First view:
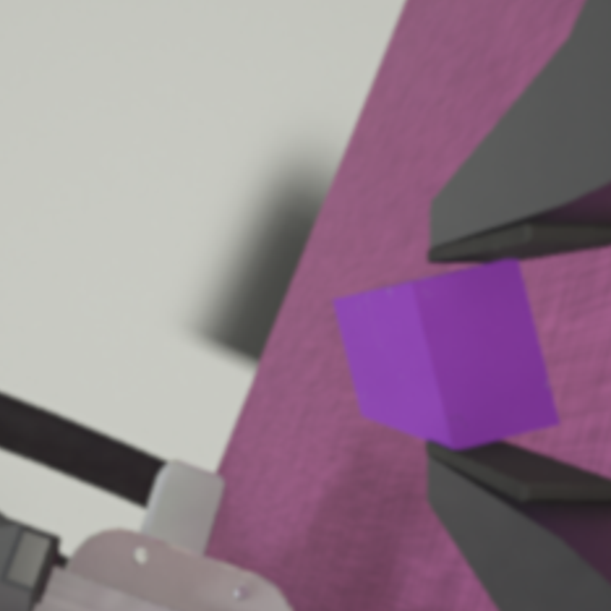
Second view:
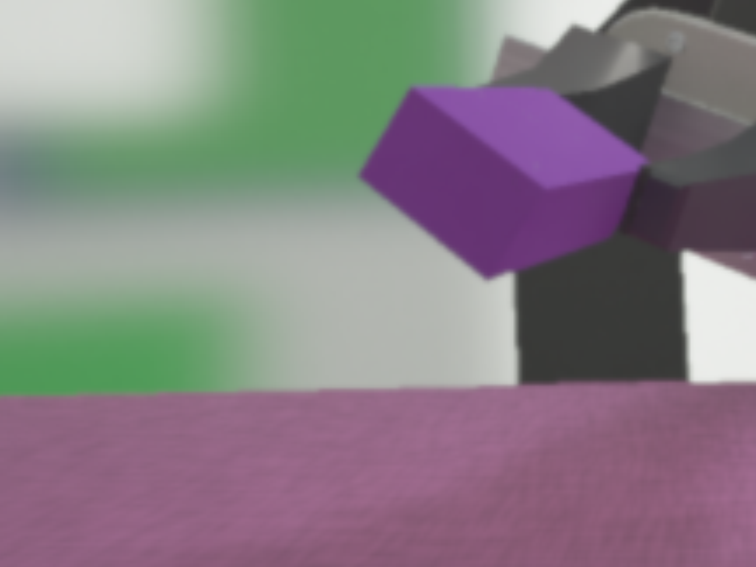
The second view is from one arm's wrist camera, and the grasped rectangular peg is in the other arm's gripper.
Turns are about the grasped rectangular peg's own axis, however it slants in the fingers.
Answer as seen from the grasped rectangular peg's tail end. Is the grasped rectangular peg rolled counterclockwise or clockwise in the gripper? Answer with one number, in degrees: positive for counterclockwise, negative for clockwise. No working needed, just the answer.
14

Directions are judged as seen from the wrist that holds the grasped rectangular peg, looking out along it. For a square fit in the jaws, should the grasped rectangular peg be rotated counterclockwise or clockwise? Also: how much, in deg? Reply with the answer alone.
14° clockwise
